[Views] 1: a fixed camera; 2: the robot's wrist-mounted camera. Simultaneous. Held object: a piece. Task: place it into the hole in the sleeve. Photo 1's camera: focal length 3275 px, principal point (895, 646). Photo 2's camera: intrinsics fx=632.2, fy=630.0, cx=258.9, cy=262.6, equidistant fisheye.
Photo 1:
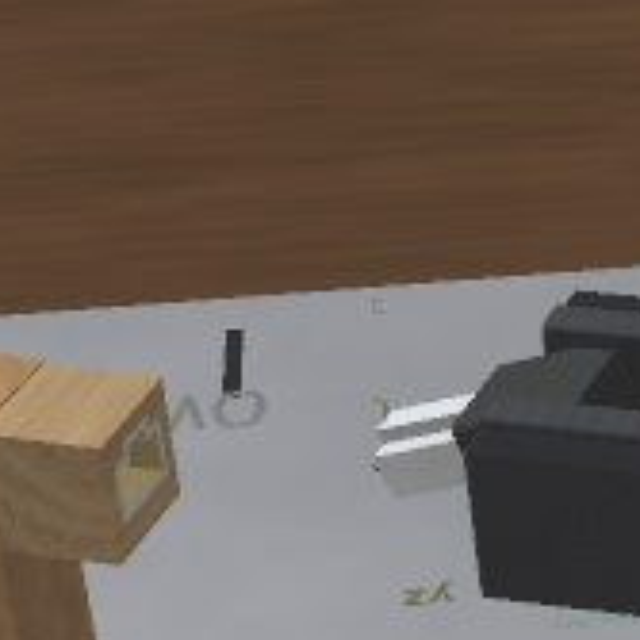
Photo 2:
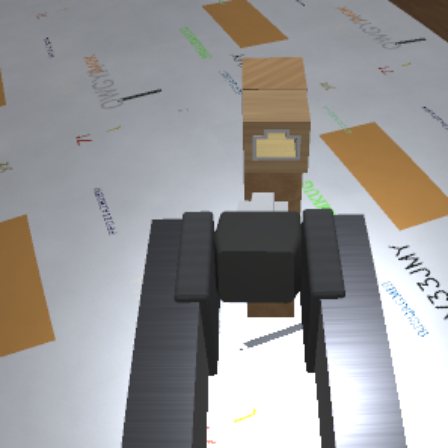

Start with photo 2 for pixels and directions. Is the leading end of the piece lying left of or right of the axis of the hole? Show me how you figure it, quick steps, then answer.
Tip at (263, 213), hole at (276, 147)
Gap along the axis ≈ 41.8 mm
Pushed straight in, it lands at (260, 116)
Its miss has a component of 14.6 px left
Scale that way ≈ 3.42 px/mm
Offset = 14.6 / 3.42 = 4.3 mm
Answer: left
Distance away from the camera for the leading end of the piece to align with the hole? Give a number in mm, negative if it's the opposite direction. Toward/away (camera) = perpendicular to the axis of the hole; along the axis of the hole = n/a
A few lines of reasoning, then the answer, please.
Photo 2: tip at (263, 213), hole at (276, 147)
Photo 1: tip at (401, 455), hole at (141, 471)
Let g be the gap along the axis, d the offset away from photo 2's camera, and s the offset to the right in photo 2
s ≈ -4.3 mm
In photo 2 it looks 15.4 mm out along the axis: 0.59 g + 0.81 d + 0.02 s = 15.4
In photo 1 it looks 33.3 mm out along the axis: 0.9 g + 0.26 d + 0.34 s = 33.3
Solving: g = 41.9 mm, d = -11.4 mm
Answer: +11.4
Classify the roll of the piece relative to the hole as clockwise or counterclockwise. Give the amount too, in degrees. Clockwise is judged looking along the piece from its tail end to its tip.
counterclockwise, 1°
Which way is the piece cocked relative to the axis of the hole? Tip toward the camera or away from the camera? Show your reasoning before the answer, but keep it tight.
Tip at (263, 213)
30 mm back along its center line: (257, 268)
If it were straight, that would be at (267, 312)
The difference has a component of 36.0 px toward the camera
At about 3.28 px/mm, that's 36.0 / 3.28 = 11.0 mm
Its tail end leans asin(11.0 / 30) = 22° that way, so its tip points away from the camera
Answer: away
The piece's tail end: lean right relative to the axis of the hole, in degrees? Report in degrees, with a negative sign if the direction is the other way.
-3
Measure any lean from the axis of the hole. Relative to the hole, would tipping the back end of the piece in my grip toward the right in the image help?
Yes
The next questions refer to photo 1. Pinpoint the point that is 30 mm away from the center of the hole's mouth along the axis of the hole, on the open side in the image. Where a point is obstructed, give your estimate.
(342, 497)
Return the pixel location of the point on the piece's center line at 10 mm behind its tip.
(462, 442)
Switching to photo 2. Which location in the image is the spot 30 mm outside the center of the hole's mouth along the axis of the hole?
(280, 215)
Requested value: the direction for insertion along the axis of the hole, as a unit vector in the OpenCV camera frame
[-0.02, -0.73, 0.69]
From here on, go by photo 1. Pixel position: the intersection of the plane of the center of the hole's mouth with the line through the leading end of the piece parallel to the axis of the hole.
(114, 419)
